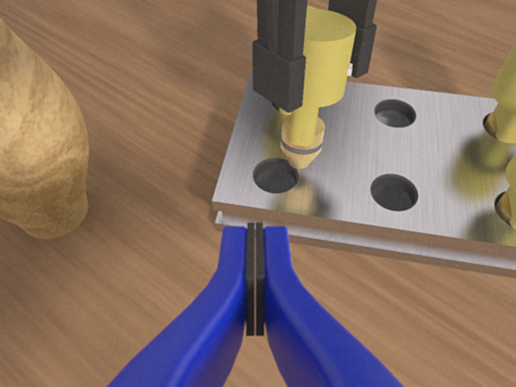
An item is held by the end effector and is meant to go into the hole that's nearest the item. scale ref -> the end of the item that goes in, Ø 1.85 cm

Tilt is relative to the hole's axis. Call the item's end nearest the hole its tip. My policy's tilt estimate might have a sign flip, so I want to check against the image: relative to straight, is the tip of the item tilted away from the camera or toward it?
The tip is tilted toward the camera.
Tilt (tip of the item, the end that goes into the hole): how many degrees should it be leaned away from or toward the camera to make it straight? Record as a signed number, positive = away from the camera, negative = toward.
11°
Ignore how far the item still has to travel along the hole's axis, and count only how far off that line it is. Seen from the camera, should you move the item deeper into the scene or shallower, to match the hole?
Shallower
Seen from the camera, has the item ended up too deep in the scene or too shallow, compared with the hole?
Too deep
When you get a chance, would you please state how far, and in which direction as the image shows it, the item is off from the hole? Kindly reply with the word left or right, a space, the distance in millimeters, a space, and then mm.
right 11 mm
